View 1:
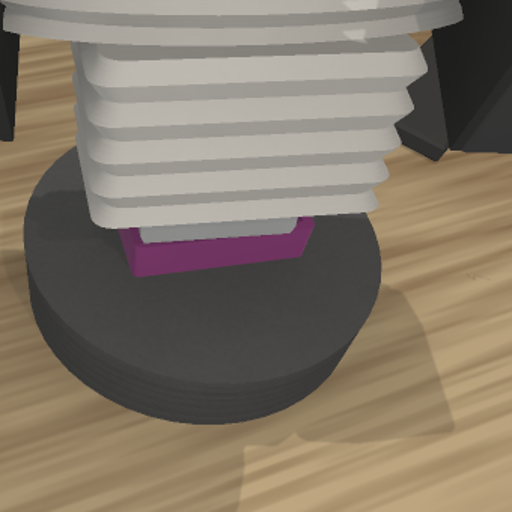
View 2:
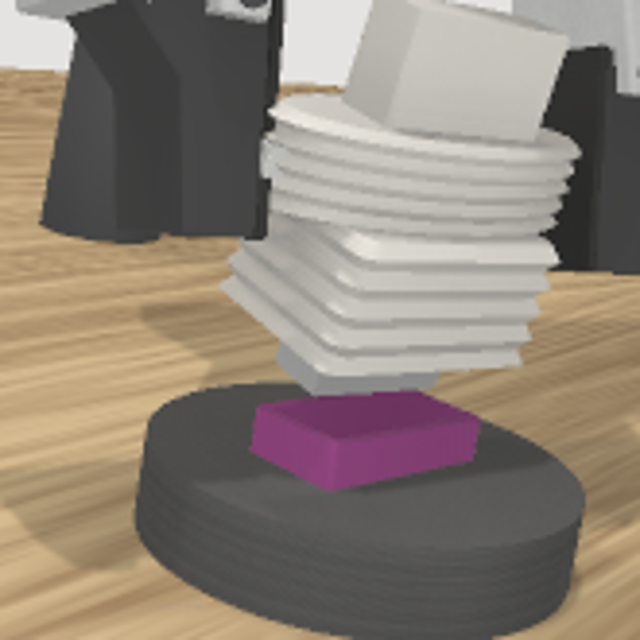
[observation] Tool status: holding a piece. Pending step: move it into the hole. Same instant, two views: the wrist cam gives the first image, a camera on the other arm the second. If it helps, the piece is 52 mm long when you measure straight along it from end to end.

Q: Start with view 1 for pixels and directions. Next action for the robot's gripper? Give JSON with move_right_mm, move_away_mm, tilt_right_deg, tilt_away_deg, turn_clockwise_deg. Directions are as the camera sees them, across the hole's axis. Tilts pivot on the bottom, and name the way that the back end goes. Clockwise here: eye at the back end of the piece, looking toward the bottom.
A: {"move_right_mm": -0.2, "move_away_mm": 7.1, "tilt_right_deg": 5, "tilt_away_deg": -10, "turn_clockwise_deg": -5}
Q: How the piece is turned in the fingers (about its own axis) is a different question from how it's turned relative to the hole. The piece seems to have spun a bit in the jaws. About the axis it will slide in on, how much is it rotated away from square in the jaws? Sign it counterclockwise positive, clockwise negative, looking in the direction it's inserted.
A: 8.3°
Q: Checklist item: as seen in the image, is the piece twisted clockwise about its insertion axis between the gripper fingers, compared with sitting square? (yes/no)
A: No
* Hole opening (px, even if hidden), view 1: (214, 202)
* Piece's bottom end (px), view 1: (210, 221)
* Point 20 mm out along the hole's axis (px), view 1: (245, 70)
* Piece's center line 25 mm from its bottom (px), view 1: (238, 17)
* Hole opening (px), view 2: (371, 412)
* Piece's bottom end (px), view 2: (355, 377)
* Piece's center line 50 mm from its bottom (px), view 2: (472, 26)
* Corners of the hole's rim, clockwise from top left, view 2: (271, 408), (402, 388), (467, 416), (336, 439)
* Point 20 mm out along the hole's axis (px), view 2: (396, 264)
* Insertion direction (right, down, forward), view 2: [-0.16, 0.98, 0.14]
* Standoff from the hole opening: 2 mm
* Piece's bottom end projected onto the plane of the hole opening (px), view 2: (352, 394)
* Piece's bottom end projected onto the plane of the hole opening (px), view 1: (207, 234)
